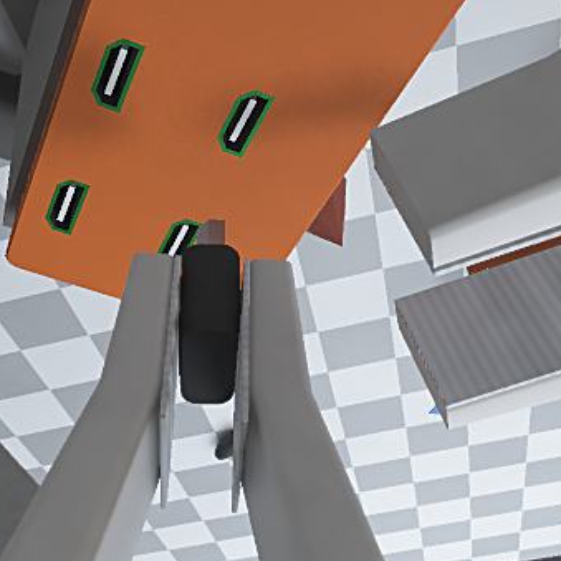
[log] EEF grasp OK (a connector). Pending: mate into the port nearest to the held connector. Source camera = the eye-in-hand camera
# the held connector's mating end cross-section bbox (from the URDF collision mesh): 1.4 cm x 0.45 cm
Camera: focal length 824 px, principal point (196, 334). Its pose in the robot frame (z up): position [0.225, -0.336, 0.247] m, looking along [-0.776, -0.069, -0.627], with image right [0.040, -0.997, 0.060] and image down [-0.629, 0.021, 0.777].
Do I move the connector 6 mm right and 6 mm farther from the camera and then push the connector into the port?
No. Swing the connector's rear end 3° farther from the camera, pivoting on its leading end. Roll it 21° clockwise, as seen from its rear end. Then make that move, and slide it straight in.
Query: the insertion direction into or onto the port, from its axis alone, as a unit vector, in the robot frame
[-0.04, -0.10, -0.99]
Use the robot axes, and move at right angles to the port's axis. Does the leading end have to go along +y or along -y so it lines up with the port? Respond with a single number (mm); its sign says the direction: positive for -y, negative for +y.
+6
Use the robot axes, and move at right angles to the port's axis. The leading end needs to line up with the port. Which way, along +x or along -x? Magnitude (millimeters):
5 mm -x
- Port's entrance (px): (242, 123)
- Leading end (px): (209, 250)
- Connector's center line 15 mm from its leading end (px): (209, 310)
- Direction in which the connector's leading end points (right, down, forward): [0.02, -0.72, 0.70]
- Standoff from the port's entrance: 46 mm
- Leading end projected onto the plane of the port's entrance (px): (216, 100)
